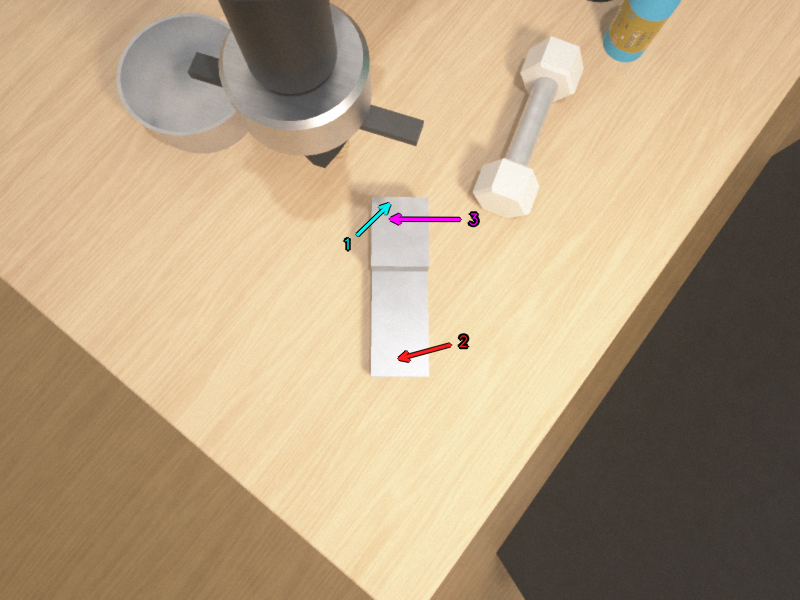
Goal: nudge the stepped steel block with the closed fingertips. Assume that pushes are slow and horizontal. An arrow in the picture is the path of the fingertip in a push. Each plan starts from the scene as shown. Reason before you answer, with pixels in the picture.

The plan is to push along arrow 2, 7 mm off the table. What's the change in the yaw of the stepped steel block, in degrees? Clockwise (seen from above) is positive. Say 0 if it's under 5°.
Center of mass: [399, 272]
Path: [449, 345] to [399, 358]
Looking along the push, its line passes 77 mm left of the center of mass.
Pushing on the left turns it clockwise.
Answer: 18

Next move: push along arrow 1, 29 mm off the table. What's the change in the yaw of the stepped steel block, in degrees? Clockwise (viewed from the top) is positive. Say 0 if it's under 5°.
Center of mass: [399, 272]
Path: [357, 234] to [388, 204]
Looking along the push, its line passes 50 mm left of the center of mass.
Pushing on the left turns it clockwise.
Answer: 13
